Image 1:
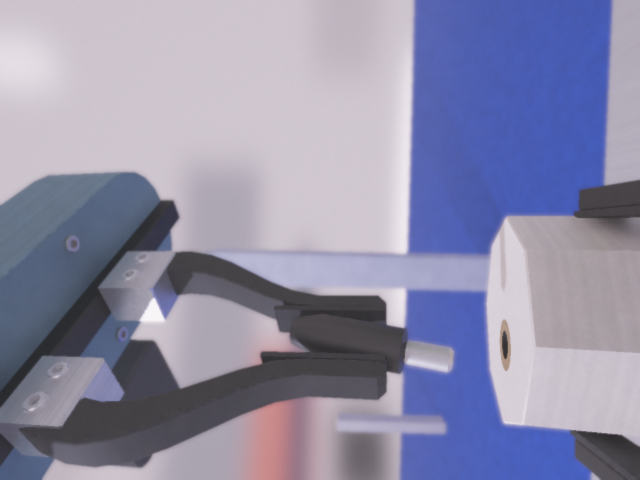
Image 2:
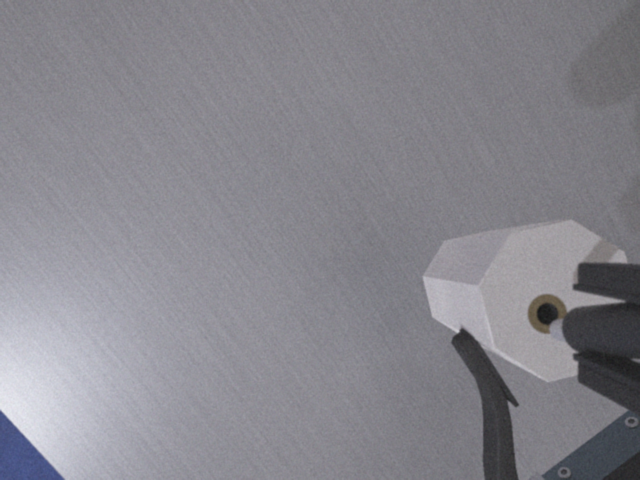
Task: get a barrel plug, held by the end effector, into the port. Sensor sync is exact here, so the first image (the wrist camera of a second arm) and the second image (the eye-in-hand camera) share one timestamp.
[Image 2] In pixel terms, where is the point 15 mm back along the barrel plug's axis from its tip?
[597, 330]
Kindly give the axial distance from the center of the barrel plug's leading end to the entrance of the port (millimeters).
10.8
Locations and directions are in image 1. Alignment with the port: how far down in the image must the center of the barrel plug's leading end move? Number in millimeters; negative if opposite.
-4.0
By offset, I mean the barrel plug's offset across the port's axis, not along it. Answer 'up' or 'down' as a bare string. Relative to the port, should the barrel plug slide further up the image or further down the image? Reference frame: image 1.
up
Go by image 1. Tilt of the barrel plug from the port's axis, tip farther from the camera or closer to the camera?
Closer
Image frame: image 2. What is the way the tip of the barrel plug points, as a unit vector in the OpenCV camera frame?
[0.01, 0.21, 0.98]
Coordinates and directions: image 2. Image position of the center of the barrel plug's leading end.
[559, 330]
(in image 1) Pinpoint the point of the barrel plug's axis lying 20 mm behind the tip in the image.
[365, 343]
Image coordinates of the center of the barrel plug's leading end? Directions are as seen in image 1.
[453, 360]
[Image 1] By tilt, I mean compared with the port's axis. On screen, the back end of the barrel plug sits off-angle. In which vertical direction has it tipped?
Up
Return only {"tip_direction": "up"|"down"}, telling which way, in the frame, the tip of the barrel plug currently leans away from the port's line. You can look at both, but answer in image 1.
{"tip_direction": "down"}
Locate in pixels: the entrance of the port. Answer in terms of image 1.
[505, 344]
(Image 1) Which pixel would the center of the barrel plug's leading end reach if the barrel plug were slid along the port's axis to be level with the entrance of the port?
[505, 364]
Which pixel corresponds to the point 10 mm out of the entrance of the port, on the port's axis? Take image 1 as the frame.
[456, 342]
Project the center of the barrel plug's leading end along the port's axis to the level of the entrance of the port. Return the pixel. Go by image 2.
[536, 323]
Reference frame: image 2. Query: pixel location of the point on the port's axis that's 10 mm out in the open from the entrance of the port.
[569, 319]
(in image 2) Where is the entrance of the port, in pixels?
[547, 313]
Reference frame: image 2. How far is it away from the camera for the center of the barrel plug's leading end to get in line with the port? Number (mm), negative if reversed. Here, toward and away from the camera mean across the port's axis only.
2.3
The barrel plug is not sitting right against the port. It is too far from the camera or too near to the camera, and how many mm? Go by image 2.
Too near to the camera, by 2.3 mm.
